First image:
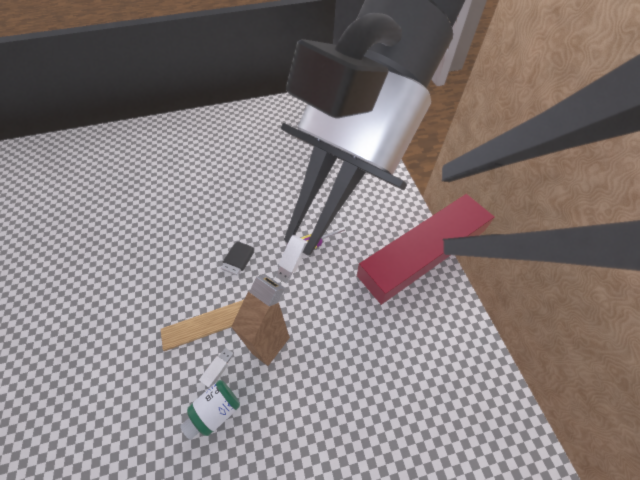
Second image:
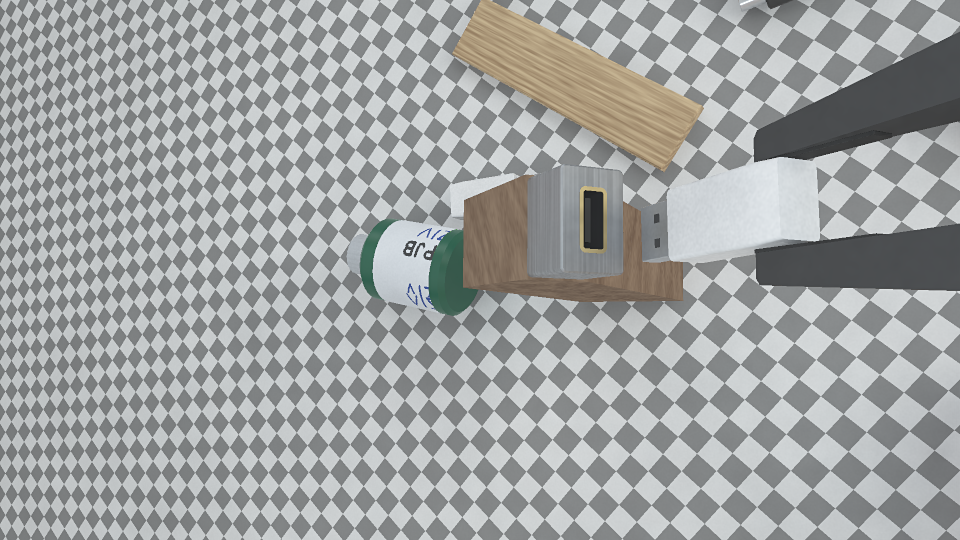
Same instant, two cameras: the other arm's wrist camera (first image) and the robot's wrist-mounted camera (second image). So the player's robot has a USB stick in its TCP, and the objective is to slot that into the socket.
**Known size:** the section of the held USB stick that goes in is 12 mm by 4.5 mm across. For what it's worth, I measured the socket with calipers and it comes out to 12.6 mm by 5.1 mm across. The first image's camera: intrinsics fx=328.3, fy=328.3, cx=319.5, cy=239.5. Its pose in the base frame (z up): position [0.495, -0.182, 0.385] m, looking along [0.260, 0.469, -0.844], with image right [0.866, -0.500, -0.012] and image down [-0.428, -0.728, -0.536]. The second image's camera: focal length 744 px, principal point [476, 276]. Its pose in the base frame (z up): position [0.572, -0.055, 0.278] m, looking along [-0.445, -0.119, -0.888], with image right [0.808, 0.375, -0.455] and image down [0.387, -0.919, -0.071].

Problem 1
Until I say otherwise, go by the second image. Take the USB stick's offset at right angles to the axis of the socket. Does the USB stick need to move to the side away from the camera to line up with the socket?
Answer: No
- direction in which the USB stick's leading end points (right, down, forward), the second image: [-0.40, 0.10, 0.91]
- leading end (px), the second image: [649, 235]
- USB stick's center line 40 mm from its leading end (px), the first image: [299, 240]
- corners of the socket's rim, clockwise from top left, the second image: [583, 189], [603, 191], [603, 249], [583, 248]
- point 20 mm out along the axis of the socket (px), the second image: [650, 205]
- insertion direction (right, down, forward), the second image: [-0.40, 0.06, 0.92]
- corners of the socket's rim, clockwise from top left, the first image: [263, 278], [267, 278], [278, 285], [275, 286]
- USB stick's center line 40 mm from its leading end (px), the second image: [792, 200]
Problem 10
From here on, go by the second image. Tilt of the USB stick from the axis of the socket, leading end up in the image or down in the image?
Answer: down
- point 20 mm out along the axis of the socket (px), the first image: [280, 262]
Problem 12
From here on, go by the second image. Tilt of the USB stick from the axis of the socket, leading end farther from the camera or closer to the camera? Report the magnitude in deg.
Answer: closer, 1 deg
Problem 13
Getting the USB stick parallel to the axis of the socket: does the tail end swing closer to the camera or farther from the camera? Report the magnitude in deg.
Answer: closer, 1 deg
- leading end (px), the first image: [281, 280]
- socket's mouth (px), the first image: [271, 282]
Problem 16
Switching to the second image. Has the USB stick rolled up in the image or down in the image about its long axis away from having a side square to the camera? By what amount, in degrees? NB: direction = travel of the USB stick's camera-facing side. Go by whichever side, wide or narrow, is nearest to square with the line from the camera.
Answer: up, 15 deg
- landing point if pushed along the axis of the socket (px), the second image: [644, 236]
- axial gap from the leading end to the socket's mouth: 1.8 mm
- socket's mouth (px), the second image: [593, 219]
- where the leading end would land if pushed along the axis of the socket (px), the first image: [280, 281]
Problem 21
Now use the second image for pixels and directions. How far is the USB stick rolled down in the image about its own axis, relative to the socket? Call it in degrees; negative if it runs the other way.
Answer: 0
